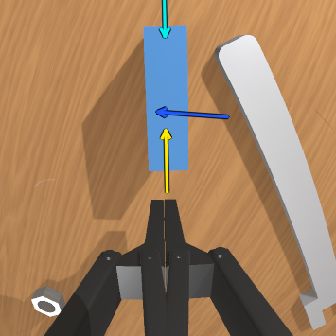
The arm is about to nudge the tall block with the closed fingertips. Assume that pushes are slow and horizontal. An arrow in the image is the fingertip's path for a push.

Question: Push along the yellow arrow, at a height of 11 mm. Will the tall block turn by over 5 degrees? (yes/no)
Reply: no
